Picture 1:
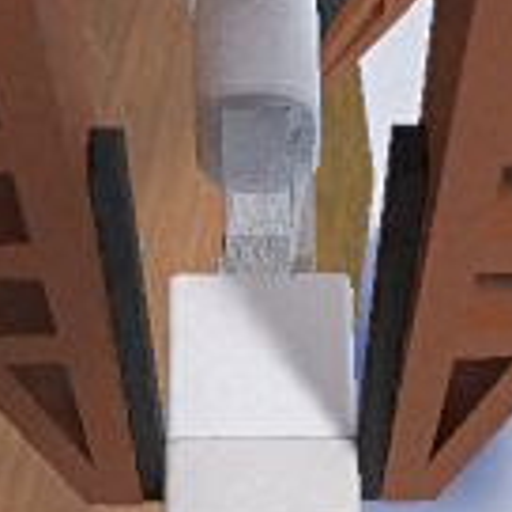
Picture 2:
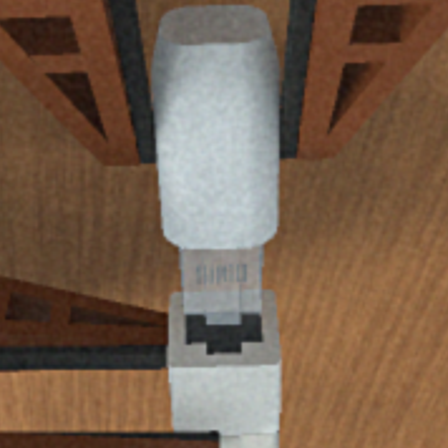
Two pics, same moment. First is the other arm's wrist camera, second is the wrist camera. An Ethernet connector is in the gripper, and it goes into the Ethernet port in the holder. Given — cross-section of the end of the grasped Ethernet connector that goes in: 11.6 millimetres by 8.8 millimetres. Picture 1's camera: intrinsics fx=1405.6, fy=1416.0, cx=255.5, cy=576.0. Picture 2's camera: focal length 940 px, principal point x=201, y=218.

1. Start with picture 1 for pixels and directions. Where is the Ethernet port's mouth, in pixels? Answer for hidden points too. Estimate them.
x=259, y=326

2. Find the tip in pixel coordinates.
x=258, y=274

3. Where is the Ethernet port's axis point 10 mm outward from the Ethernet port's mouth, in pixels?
x=258, y=237

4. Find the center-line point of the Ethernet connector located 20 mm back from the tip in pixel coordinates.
x=256, y=105

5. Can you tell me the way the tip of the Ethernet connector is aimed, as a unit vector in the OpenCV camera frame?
[0.01, 0.93, -0.38]

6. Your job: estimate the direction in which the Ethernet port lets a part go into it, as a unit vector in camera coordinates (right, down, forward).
[0.01, 0.93, -0.38]

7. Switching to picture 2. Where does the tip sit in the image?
x=222, y=299

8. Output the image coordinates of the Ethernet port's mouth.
x=223, y=326

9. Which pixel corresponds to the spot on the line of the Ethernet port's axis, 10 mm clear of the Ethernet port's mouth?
x=221, y=279

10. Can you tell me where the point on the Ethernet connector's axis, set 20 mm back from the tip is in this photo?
x=219, y=194

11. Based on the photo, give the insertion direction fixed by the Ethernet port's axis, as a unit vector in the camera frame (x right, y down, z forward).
[0.04, 0.78, 0.63]

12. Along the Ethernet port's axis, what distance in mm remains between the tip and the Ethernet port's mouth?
6 mm

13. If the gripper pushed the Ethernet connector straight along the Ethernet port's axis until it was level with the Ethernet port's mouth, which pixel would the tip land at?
x=223, y=326

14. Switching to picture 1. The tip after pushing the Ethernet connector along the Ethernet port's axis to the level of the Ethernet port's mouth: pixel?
x=259, y=326
